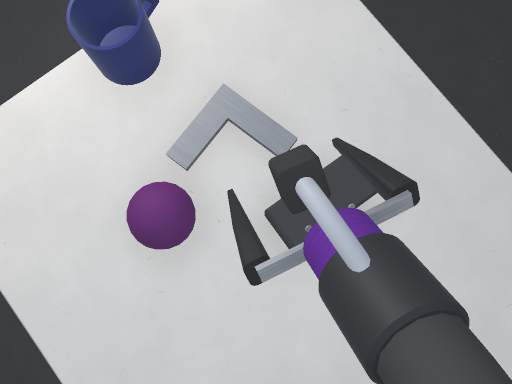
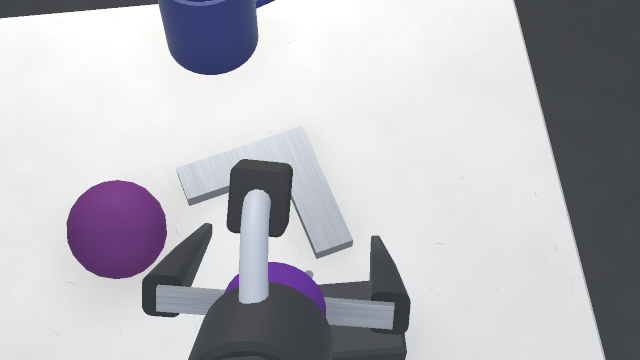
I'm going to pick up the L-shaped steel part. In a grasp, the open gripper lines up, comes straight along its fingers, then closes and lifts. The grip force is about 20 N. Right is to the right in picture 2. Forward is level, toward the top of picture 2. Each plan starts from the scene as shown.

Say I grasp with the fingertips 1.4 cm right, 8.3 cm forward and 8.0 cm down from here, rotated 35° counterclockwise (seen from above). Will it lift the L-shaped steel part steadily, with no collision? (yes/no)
yes

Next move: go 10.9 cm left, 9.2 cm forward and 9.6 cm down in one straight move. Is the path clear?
No

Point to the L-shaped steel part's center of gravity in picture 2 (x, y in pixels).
(275, 182)

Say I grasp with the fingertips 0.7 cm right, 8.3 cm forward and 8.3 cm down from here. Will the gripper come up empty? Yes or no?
Yes

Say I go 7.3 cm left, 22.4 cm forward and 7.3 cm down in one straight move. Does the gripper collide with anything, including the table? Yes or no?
No

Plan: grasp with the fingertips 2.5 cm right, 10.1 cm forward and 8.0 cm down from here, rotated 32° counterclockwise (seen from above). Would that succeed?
Yes.

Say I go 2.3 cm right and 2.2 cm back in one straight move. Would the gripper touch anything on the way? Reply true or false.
false

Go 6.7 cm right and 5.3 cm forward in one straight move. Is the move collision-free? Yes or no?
Yes

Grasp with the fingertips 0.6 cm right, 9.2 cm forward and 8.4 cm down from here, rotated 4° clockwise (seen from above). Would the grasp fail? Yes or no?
Yes

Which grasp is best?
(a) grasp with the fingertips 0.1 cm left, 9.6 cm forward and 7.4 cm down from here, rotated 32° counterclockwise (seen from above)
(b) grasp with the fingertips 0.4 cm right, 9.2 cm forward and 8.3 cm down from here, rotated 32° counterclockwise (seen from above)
(b)
